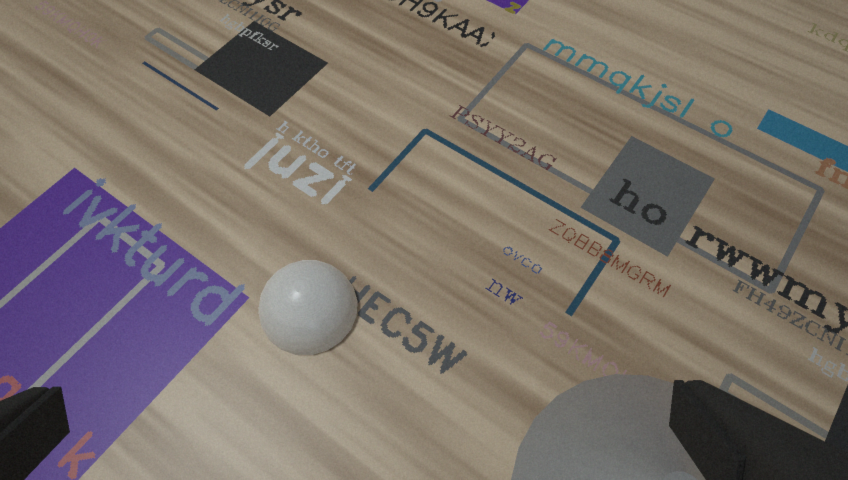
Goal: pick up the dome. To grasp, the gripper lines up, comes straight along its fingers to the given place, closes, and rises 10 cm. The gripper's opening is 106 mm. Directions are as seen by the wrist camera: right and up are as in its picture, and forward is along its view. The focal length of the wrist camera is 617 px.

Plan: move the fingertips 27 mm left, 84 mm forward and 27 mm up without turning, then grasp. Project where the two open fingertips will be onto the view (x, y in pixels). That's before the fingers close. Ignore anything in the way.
[137, 246] and [477, 243]

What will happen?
The fingers miss it, and close on air.

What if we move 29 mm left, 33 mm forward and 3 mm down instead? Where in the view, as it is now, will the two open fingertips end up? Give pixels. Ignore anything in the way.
[25, 383] and [488, 379]

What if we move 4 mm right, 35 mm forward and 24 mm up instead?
[173, 265] and [628, 260]

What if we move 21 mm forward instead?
[124, 381] and [630, 376]

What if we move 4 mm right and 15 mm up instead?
[87, 323] and [691, 317]
